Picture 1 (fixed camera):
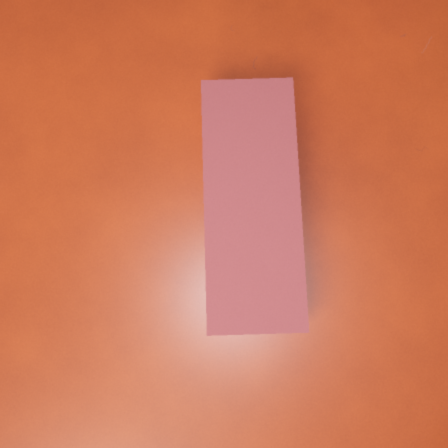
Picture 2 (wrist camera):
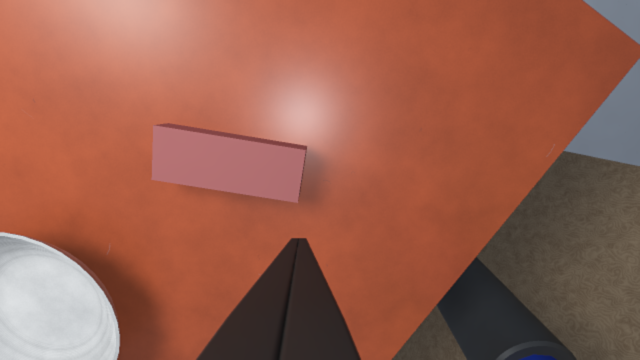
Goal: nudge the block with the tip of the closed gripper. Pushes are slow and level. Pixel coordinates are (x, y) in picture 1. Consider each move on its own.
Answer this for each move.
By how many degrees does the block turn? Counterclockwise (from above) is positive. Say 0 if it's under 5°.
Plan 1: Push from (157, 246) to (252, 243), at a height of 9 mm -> 23
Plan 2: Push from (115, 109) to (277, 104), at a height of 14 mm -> -30
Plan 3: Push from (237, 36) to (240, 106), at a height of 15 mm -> 0
